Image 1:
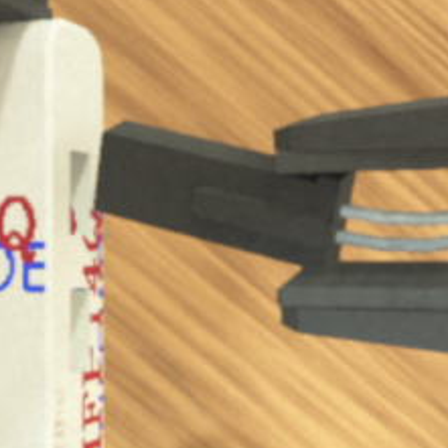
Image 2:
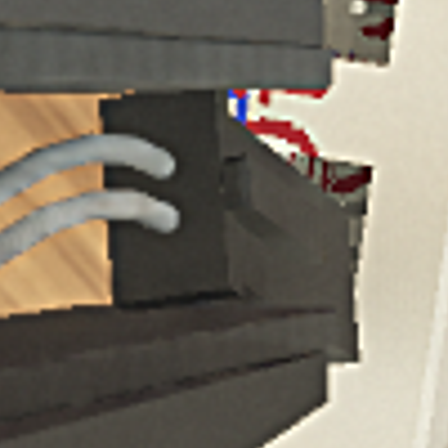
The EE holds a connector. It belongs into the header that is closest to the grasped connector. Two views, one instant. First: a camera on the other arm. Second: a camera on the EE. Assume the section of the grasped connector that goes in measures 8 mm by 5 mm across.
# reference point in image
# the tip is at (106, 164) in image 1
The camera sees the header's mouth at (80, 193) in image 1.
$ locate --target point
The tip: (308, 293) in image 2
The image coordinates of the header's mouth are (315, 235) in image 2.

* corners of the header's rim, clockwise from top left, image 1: (70, 149), (90, 153), (90, 235), (70, 235)
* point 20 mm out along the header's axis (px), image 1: (282, 189)
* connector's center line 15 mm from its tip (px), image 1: (254, 201)
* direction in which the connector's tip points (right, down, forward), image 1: [-0.87, -0.26, 0.42]
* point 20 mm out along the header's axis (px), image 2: (168, 251)
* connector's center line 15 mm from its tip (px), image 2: (218, 230)
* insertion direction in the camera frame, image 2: [0.39, -0.02, 0.92]
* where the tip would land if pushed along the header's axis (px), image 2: (329, 289)
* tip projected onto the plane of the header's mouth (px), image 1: (75, 165)

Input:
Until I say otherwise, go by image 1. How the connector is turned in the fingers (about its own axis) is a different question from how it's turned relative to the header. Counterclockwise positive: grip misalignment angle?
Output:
+8°

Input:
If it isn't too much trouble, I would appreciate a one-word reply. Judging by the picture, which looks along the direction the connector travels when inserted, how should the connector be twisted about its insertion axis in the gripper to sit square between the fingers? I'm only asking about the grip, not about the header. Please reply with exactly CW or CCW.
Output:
CW

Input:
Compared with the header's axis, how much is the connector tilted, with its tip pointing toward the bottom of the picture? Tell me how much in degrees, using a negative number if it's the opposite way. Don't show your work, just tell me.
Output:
-15

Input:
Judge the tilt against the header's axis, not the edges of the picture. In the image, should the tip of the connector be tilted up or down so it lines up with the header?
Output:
down

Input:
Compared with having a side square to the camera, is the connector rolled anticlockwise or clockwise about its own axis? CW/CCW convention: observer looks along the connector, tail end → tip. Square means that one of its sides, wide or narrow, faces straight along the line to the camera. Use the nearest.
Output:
anticlockwise

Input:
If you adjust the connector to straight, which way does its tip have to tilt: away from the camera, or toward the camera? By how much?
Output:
Toward the camera, 2 degrees

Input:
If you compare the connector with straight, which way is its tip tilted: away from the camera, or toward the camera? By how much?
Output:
Away from the camera, 2 degrees

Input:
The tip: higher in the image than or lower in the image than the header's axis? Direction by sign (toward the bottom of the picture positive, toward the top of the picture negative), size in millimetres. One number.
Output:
-2.7

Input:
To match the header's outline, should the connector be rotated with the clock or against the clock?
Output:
with

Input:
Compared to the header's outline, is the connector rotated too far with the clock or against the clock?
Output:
against

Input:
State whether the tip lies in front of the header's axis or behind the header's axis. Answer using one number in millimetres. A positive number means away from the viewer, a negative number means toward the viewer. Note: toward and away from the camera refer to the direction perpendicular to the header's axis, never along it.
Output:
-1.1

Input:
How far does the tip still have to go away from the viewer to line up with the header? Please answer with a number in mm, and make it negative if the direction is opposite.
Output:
1.1

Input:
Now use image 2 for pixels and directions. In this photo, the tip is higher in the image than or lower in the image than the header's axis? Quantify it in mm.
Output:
2.9 mm lower
